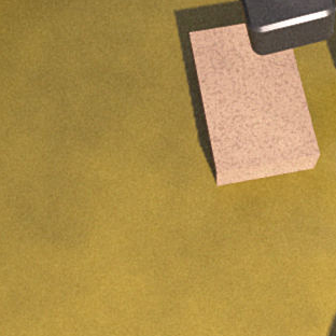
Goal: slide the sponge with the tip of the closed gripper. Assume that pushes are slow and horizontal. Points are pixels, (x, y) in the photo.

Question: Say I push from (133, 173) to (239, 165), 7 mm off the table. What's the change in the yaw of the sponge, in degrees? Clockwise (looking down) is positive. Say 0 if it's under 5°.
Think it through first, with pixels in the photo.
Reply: In the photo, it goes mostly right.
The center of mass is at (251, 100).
The push's line passes below the center of mass.
Pushing right, below the center of mass, turns it counterclockwise.
Answer: -21
